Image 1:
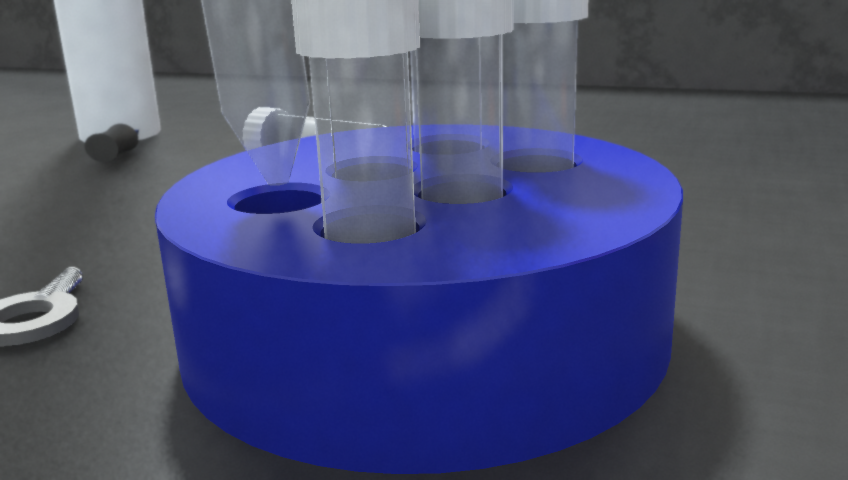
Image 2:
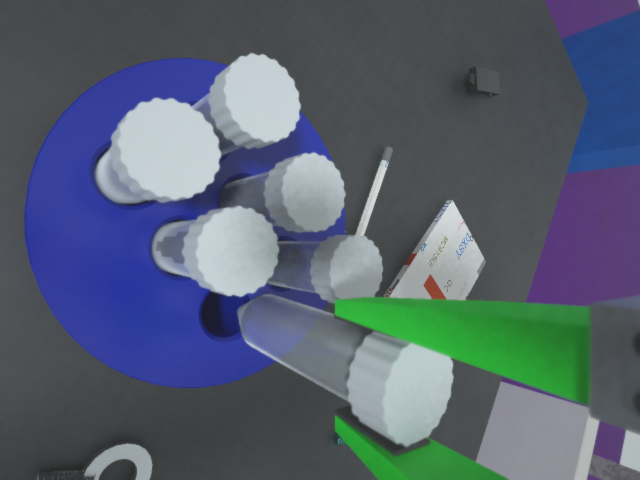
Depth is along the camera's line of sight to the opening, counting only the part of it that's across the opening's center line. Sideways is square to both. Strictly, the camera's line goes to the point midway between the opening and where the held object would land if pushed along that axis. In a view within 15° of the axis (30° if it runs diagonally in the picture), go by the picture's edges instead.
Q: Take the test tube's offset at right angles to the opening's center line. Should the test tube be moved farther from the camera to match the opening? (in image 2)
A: No

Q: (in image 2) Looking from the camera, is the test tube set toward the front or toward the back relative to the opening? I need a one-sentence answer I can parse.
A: It is set toward the back.

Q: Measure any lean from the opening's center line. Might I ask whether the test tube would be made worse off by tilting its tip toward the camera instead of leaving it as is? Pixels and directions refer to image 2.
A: Yes

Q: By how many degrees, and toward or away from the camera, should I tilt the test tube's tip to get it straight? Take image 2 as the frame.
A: 2 degrees, away from the camera.

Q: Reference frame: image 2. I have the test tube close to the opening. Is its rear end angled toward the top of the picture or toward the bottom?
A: Bottom

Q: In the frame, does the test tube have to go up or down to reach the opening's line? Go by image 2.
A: It has to go down in the frame.

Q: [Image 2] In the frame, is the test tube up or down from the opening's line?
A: It's up from the line in the frame.
